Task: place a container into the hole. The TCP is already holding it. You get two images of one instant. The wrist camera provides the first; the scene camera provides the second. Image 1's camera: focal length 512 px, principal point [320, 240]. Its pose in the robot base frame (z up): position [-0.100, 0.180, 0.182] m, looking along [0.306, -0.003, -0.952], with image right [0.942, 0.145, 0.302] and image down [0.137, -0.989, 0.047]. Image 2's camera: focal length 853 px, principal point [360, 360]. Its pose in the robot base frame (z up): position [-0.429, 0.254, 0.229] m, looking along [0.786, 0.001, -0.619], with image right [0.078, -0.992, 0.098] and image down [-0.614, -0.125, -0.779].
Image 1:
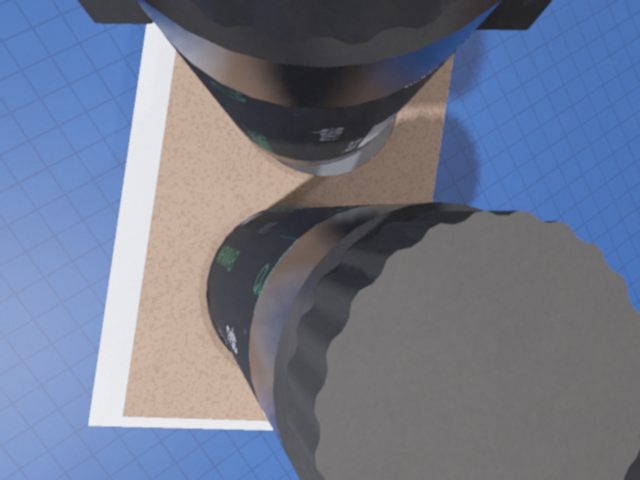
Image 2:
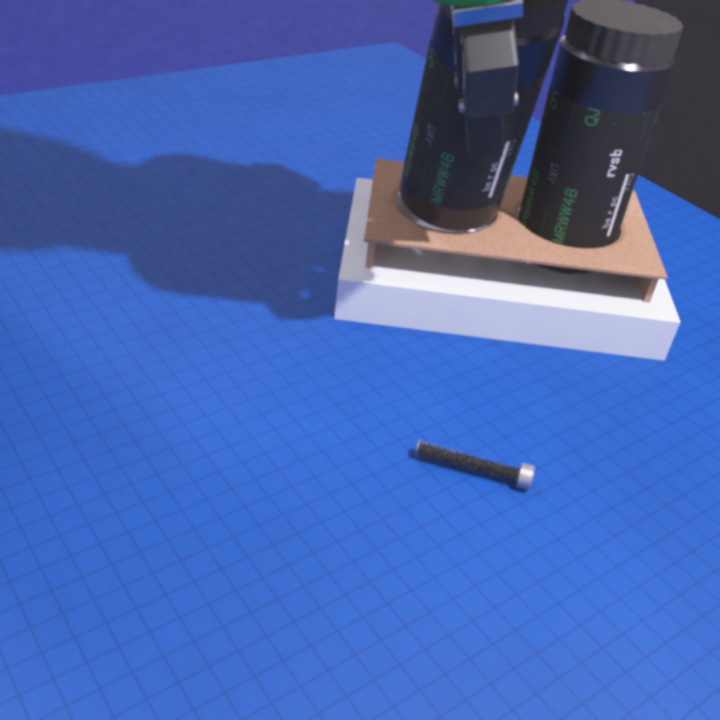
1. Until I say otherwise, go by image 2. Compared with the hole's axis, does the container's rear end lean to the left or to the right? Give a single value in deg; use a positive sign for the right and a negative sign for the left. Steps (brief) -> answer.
Leading end at [449, 196]
30 mm back along its center line: [463, 146]
If it were straight, that would be at [460, 136]
The difference has a component of 4.7 px to the right
At about 2.27 px/mm, that's 4.7 / 2.27 = 2.1 mm
Its rear end leans asin(2.1 / 30) = 4° that way, so its leading end points to the left
Answer: 4
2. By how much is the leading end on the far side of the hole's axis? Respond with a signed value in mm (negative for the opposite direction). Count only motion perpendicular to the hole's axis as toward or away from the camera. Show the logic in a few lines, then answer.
Image 2: leading end at [449, 196], hole at [446, 204]
Image 1: leading end at [310, 79], hole at [323, 89]
Let g be the gap along the axis, d the offset away from image 2's camera, and s the offset to the right in image 2
s ≈ 0.7 mm
In image 2 it looks 3.6 mm out along the axis: 0.89 g + 0.46 d = 3.6
In image 1 it looks -4.2 mm across the axis (down is positive): 0.78 d + 0.62 s = -4.2
Solving: g = 7.1 mm, d = -5.9 mm
Answer: -5.9
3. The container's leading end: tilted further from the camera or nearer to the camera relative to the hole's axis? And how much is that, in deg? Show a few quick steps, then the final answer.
If it were straight, the container would be seen about 63° from end-on
It's seen about 48° from end-on
Its rear end leans 63 - 48 = 15° nearer to the camera, so its leading end points further from the camera
Answer: further, 15°
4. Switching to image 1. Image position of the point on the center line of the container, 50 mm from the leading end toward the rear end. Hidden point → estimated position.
[313, 5]
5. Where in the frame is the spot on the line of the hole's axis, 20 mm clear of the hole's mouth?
[347, 71]
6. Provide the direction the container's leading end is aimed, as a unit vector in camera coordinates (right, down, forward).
[-0.03, -0.05, 1.00]
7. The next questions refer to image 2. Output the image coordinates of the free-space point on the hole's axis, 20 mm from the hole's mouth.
[453, 165]
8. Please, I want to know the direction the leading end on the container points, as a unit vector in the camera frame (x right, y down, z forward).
[-0.12, 0.58, 0.81]
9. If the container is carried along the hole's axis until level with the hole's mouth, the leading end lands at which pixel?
[446, 209]
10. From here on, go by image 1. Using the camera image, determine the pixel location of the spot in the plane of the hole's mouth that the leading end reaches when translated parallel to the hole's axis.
[303, 85]
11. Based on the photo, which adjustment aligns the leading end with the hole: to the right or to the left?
right
